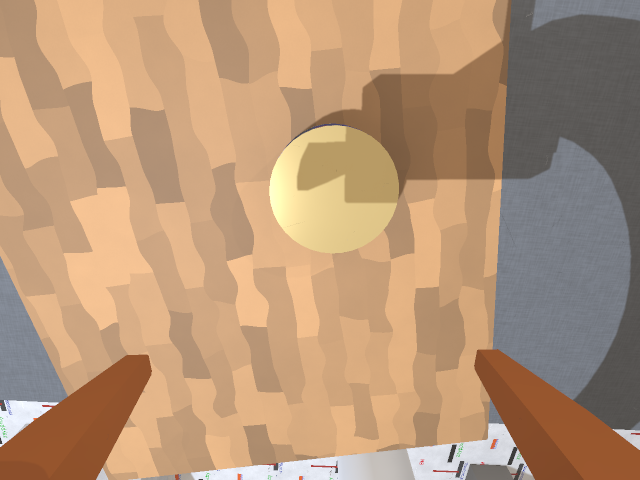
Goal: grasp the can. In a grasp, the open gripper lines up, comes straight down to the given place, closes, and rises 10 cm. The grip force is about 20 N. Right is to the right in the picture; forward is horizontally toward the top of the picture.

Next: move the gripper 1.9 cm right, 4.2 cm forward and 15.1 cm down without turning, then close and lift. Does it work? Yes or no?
Yes

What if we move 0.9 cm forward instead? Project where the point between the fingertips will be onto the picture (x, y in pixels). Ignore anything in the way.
(314, 337)

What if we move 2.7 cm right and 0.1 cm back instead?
(394, 361)

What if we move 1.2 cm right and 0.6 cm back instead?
(350, 374)

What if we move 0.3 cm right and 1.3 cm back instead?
(324, 391)

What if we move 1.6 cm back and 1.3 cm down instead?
(314, 372)

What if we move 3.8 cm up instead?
(316, 469)

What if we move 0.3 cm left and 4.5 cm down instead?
(307, 294)

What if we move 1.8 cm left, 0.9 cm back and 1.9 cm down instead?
(269, 348)
